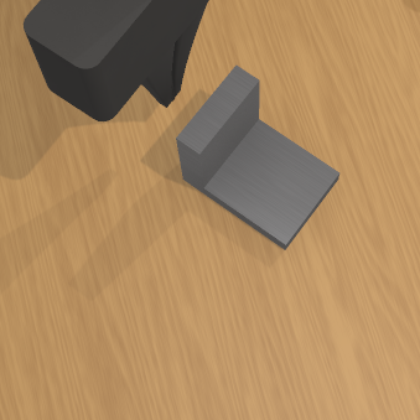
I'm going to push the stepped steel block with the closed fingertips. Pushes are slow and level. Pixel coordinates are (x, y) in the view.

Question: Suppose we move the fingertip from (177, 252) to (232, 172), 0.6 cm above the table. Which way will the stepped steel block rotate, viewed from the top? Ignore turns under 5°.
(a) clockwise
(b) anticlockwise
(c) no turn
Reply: c
